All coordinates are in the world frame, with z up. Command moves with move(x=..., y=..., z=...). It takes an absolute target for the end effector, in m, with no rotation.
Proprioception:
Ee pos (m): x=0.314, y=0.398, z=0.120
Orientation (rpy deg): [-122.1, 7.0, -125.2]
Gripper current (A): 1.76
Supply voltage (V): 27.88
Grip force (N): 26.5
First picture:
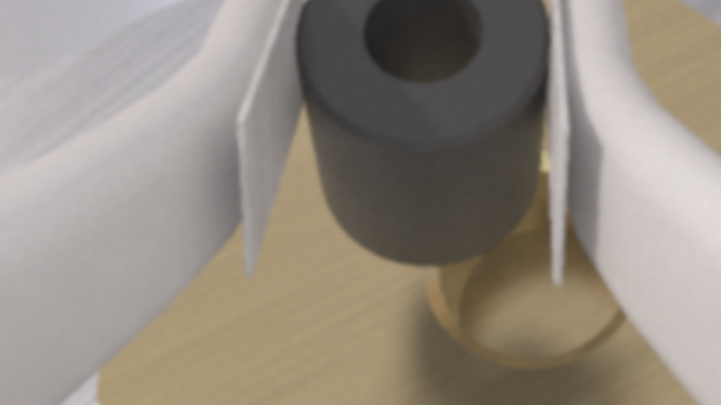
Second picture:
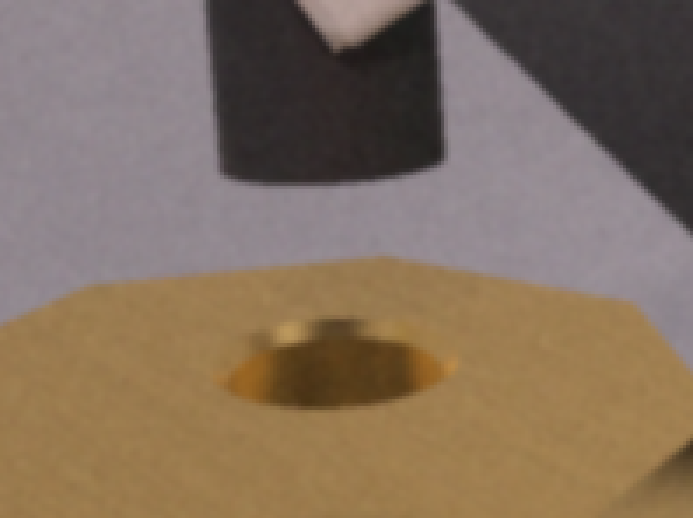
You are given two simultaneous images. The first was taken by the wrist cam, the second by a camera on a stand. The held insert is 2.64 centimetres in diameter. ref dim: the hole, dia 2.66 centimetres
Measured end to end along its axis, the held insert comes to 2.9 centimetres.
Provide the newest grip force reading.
26.5 N
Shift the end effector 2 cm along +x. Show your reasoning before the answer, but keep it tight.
Now at x=0.314, y=0.398, z=0.120
Move by x=0.020, y=0.000, z=0.000
x: 0.314 + 0.020 = 0.334
y: 0.398 + 0.000 = 0.398
z: 0.120 + 0.000 = 0.120
=> move(x=0.334, y=0.398, z=0.120)
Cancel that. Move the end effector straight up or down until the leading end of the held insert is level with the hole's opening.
move(x=0.314, y=0.398, z=0.090)
